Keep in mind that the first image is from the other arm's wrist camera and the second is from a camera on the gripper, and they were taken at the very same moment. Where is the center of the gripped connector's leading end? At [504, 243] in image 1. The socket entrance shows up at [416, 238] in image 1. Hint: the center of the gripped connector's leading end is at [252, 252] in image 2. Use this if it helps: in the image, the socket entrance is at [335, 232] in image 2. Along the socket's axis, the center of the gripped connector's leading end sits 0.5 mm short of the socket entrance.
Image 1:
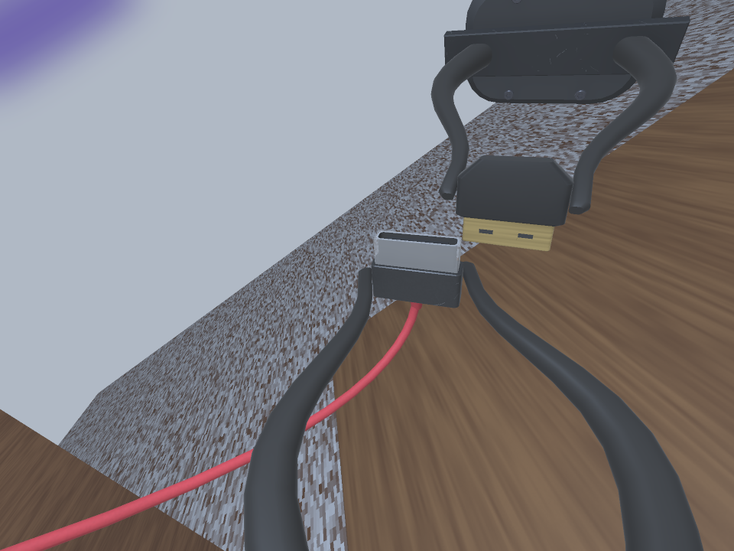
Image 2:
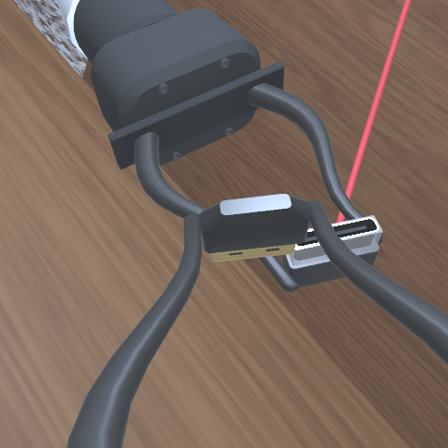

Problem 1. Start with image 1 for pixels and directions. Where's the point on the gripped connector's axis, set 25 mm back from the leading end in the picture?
[514, 171]

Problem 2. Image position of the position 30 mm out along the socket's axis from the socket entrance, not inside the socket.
[417, 157]

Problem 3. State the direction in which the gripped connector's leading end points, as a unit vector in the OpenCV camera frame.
[0.06, 0.86, 0.50]

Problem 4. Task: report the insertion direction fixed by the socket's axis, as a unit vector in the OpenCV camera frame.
[0.06, 0.84, 0.54]

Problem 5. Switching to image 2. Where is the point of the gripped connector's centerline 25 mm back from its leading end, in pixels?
[254, 212]

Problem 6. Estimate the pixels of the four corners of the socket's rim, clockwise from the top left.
[293, 235], [372, 218], [378, 229], [297, 247]

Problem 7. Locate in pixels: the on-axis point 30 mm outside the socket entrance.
[349, 176]

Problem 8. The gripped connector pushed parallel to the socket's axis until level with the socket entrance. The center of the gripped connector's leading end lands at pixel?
[252, 253]

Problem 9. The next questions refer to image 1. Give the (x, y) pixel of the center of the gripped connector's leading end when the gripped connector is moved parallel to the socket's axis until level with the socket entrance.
[504, 244]

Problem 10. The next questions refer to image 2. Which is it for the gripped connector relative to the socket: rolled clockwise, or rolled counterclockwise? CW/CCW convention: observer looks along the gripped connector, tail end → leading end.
clockwise

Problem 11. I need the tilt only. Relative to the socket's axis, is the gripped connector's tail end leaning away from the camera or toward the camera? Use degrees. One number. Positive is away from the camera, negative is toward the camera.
-2

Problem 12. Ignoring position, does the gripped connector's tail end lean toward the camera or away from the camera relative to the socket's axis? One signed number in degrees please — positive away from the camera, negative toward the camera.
-2

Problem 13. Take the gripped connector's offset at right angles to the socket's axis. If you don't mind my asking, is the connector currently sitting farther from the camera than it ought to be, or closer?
closer

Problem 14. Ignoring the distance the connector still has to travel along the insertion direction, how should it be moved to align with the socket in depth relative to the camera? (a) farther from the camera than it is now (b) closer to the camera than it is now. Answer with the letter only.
a

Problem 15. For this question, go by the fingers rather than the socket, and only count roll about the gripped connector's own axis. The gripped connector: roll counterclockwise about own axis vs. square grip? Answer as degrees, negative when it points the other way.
1

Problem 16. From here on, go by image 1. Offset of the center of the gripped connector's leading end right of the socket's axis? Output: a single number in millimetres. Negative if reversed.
30.6

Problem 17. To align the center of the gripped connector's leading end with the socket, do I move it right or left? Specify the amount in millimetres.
left, 30.6 mm
